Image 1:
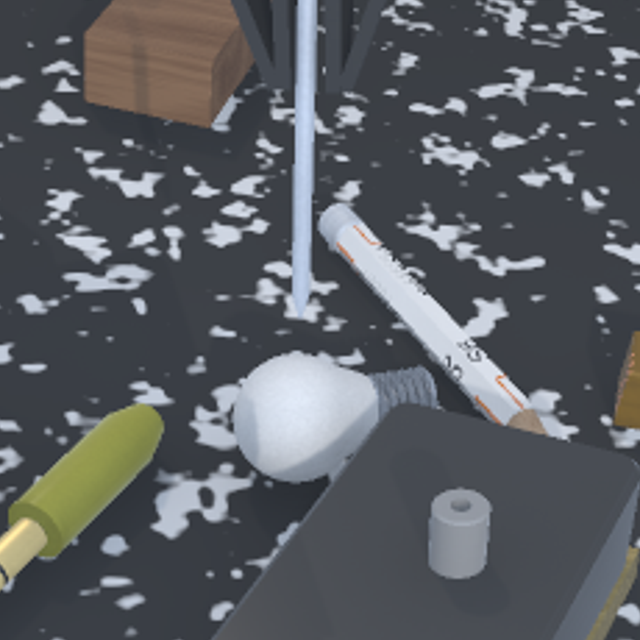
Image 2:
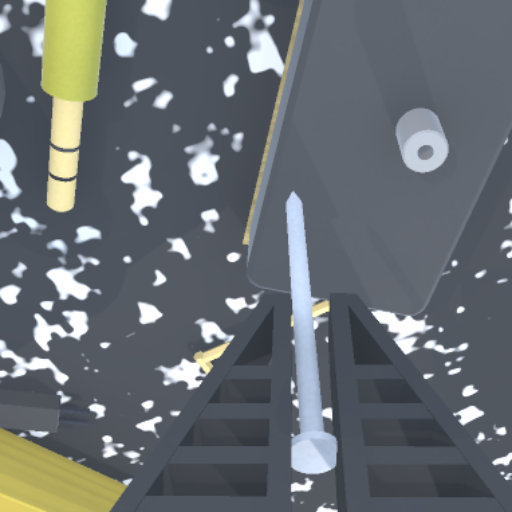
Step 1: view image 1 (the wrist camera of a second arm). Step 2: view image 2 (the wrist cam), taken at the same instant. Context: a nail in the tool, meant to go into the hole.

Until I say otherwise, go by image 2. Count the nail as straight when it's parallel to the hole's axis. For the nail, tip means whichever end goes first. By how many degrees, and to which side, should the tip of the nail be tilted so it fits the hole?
2° to the right

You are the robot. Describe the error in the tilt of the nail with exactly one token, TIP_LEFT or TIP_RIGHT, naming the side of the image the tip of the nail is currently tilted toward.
TIP_LEFT

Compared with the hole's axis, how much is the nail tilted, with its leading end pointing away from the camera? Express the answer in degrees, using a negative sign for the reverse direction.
-1

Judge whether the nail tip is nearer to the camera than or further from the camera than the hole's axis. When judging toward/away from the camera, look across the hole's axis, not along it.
Nearer

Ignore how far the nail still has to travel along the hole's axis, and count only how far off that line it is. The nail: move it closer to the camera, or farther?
Farther
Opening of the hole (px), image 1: [461, 505]
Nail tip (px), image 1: [300, 318]
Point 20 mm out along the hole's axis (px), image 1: [470, 392]
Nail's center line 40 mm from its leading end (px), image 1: [306, 34]
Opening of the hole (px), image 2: [425, 152]
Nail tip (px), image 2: [293, 192]
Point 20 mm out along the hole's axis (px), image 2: [442, 204]
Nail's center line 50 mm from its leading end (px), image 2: [311, 427]
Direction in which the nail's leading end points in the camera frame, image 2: [-0.01, -0.64, 0.77]
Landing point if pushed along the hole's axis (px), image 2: [292, 125]
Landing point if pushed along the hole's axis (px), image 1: [302, 464]

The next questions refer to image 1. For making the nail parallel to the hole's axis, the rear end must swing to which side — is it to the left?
Yes
